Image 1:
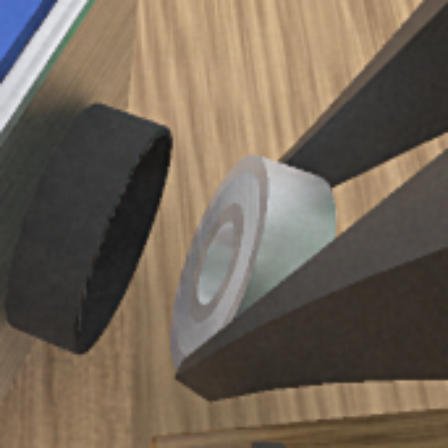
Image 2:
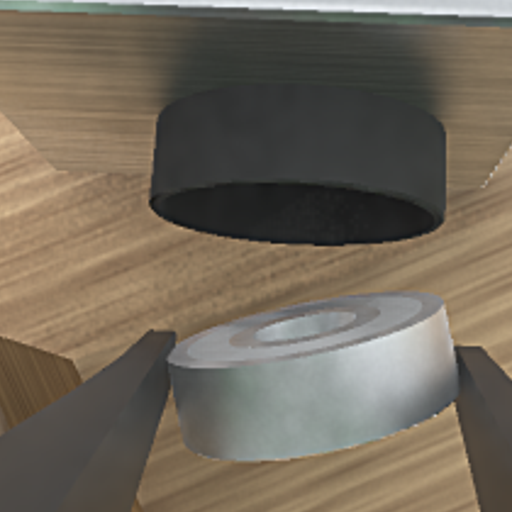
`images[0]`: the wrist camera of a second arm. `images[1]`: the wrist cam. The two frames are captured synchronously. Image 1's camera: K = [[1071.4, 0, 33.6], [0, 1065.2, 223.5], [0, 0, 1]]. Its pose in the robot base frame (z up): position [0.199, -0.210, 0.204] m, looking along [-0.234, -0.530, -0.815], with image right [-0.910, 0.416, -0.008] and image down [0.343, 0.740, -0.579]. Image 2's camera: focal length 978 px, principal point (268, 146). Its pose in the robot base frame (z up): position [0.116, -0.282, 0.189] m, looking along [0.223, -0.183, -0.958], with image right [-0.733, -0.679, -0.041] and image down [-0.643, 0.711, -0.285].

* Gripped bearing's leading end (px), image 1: (215, 263)
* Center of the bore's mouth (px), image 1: (126, 242)
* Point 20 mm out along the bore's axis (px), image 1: (230, 282)
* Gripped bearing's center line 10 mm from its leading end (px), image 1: (267, 280)
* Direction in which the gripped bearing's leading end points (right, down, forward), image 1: [-0.94, -0.31, -0.12]
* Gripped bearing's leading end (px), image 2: (304, 326)
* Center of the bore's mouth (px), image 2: (296, 217)
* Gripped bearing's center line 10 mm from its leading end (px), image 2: (317, 392)
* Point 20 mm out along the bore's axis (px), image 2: (289, 350)
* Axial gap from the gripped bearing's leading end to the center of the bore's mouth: 16.4 mm
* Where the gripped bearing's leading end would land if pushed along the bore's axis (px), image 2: (309, 216)
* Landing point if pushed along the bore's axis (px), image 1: (131, 230)

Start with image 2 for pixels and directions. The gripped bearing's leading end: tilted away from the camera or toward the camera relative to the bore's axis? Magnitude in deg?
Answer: Toward, 16.9°

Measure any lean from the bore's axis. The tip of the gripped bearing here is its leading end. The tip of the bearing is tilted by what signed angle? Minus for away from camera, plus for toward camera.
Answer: +16.9°

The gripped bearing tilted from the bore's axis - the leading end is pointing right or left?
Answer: Left

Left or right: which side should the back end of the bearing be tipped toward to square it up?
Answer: Left

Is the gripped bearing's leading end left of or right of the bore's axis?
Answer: Right

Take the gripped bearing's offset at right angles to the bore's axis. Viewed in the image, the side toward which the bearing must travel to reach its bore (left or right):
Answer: Left

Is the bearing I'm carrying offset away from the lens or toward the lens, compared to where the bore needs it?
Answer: It's offset toward the lens.

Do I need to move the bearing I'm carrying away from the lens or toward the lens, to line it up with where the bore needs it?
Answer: I need to move it away from the lens.

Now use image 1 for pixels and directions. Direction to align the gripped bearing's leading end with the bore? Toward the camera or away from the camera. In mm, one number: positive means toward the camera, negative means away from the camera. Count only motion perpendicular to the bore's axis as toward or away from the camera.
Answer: +0.1

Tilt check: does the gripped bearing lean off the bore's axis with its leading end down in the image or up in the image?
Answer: Down

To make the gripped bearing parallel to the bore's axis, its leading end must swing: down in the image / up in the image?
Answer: Up
